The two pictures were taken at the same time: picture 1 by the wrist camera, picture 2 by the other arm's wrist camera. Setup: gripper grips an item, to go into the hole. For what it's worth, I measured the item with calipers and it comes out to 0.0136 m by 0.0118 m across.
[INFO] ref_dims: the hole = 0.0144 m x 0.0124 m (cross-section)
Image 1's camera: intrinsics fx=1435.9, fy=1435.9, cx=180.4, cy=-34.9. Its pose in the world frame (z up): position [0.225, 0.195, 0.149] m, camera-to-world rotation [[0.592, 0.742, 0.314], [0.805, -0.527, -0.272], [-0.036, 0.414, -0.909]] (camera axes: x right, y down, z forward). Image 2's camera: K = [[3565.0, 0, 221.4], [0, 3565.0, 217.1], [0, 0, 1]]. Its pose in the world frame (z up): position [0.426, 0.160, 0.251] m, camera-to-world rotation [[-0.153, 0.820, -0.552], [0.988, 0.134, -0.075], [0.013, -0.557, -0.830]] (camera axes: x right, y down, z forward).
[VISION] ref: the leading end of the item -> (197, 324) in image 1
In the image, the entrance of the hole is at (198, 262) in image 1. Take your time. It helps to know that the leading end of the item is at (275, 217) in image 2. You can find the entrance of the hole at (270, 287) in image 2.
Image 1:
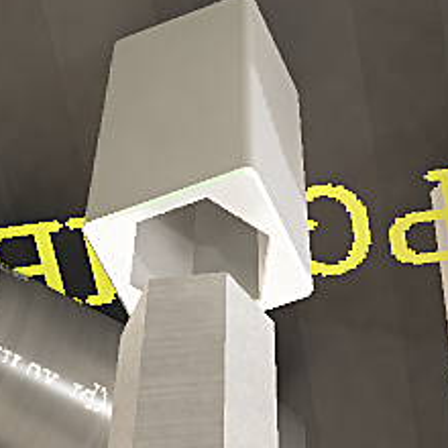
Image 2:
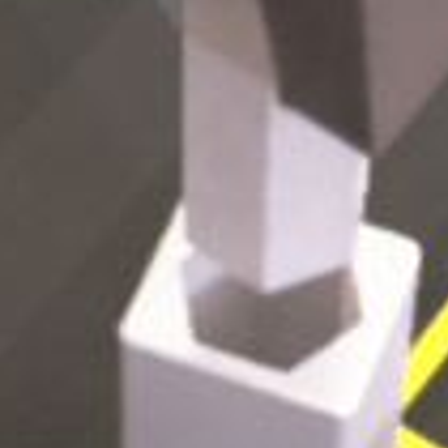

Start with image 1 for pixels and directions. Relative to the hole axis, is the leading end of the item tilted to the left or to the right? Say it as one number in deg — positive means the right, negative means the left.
0
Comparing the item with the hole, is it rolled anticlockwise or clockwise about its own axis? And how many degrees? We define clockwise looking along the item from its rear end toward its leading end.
clockwise, 16 deg
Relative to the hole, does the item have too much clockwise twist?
Yes.
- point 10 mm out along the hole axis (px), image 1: (195, 331)
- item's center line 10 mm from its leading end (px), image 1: (193, 403)
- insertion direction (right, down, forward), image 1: [0.04, -0.41, 0.91]
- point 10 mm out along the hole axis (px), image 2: (273, 209)
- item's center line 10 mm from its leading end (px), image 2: (277, 134)
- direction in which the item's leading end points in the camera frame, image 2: [-0.01, 0.55, 0.83]
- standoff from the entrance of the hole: 9.1 mm
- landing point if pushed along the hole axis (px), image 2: (271, 288)
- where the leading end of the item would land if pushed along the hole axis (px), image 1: (199, 262)
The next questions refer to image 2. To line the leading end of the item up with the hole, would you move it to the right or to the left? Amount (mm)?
left, 0.1 mm
